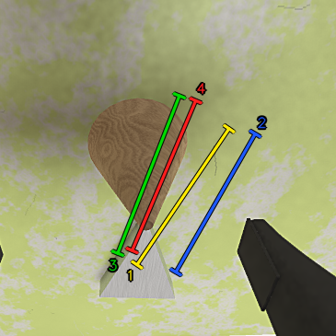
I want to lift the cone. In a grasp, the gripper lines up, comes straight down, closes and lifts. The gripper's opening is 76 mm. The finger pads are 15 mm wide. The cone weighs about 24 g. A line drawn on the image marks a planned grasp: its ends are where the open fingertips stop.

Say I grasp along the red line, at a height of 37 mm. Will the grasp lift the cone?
Yes
